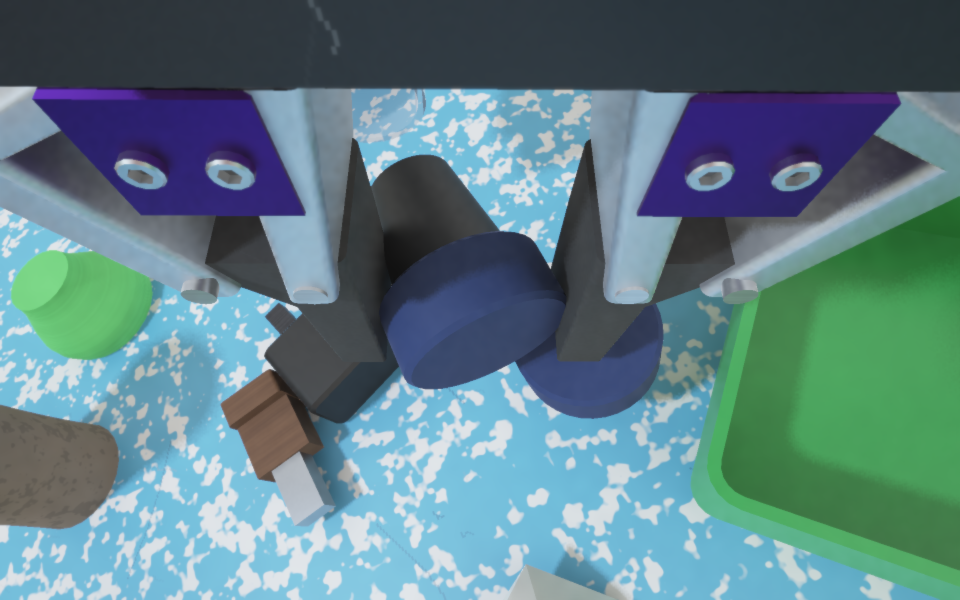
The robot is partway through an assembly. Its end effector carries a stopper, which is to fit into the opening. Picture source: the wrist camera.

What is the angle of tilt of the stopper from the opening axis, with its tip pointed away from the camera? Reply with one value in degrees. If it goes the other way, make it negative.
7
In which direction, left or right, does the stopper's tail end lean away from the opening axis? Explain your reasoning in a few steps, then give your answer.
Tip at [410, 186]
30 mm back along its center line: [469, 304]
If it were straight, that would be at [420, 321]
The difference has a component of 48.7 px right
At about 5.25 px/mm, that's 48.7 / 5.25 = 9.3 mm
Its tail end leans asin(9.3 / 30) = 18° that way, so its tip points left
So: Right
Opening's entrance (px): [364, 104]
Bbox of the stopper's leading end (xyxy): [368, 154, 450, 215]
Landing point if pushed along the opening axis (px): [404, 101]
